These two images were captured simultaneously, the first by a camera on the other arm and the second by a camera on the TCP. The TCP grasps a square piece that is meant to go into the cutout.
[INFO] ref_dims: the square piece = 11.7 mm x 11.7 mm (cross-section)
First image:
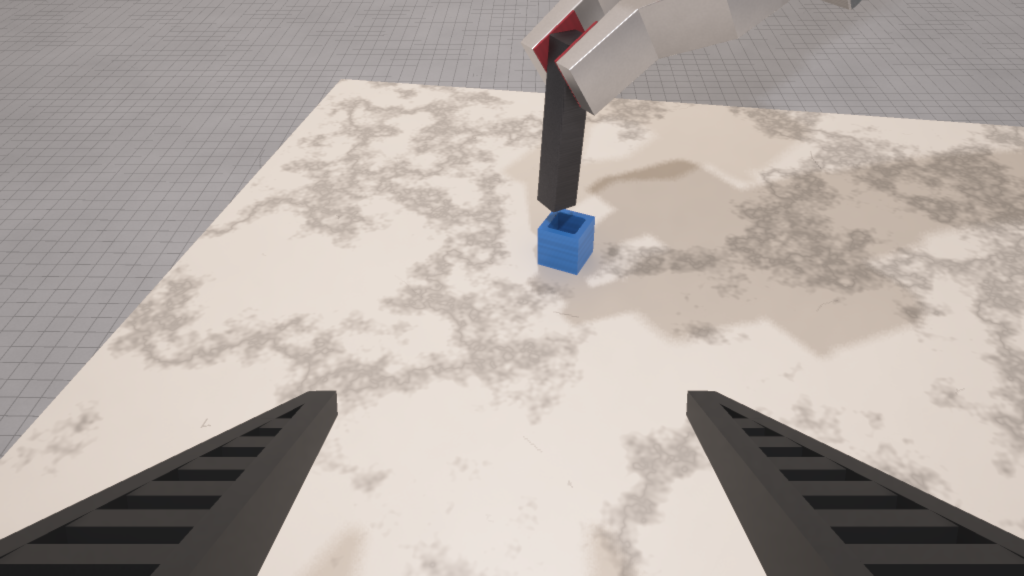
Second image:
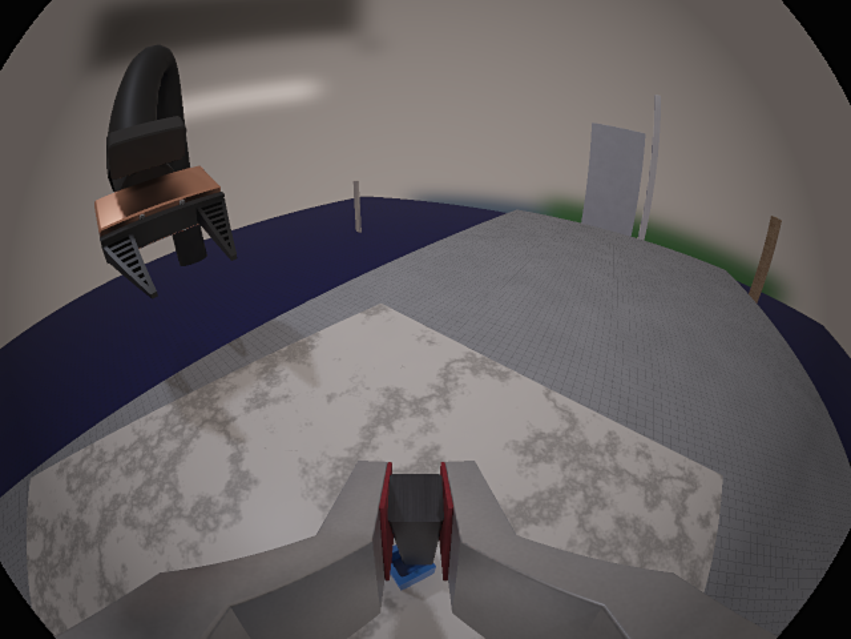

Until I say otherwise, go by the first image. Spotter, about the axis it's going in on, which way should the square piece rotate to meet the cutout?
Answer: Counterclockwise
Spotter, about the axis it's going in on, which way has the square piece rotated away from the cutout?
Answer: Clockwise
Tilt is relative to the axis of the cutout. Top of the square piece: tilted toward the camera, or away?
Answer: Away
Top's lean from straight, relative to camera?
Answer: 2° away from the camera.
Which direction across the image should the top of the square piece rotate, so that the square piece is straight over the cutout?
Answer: Left
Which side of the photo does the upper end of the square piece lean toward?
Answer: The right.
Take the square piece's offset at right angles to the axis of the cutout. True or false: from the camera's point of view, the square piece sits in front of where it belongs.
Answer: False
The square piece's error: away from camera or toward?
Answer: Away from the camera.
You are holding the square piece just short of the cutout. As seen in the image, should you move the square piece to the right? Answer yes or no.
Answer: Yes
